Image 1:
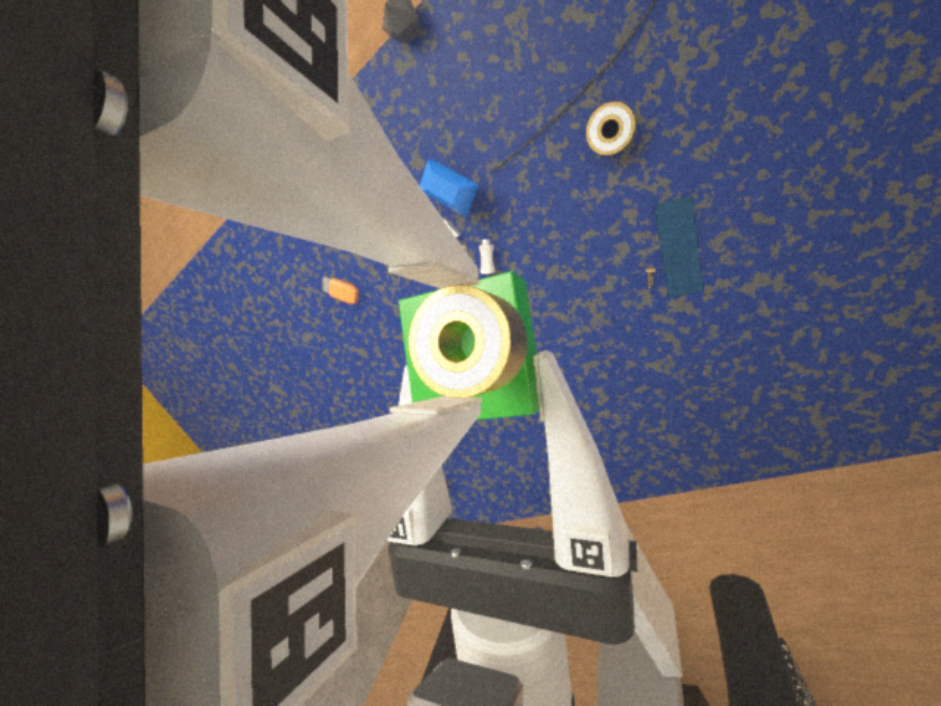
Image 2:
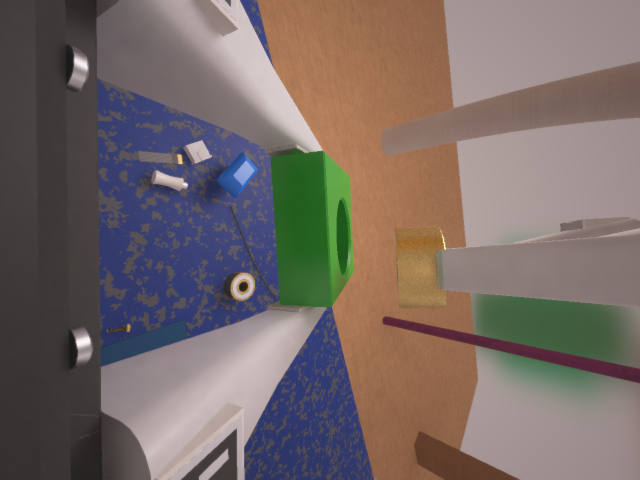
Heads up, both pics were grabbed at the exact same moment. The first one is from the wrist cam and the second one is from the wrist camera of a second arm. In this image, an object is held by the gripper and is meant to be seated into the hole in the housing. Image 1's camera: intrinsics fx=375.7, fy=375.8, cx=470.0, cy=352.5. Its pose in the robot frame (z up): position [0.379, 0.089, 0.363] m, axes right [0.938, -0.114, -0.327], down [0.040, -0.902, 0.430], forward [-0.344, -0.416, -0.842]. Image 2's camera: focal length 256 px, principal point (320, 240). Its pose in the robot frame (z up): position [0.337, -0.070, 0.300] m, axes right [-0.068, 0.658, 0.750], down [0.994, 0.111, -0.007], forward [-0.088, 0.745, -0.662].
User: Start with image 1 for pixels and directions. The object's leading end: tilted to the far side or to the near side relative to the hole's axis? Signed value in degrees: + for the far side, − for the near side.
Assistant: -1
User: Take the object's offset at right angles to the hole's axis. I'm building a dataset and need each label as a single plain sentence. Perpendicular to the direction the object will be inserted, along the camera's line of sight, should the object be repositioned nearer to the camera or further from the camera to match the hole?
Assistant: It should be repositioned further from the camera.
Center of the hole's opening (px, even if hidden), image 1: (469, 344)
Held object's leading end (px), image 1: (478, 342)
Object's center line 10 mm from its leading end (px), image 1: (466, 342)
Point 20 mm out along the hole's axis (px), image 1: (447, 343)
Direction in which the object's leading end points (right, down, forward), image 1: [0.42, 0.00, 0.91]
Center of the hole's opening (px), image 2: (344, 237)
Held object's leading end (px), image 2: (397, 267)
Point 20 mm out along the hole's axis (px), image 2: (388, 235)
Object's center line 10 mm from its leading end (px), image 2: (421, 266)
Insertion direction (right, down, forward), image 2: [-0.96, 0.03, 0.27]
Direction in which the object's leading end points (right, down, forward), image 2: [-0.96, 0.05, 0.27]
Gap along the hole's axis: 23 mm
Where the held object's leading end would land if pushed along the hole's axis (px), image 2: (345, 267)
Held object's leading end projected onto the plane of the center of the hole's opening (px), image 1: (501, 344)
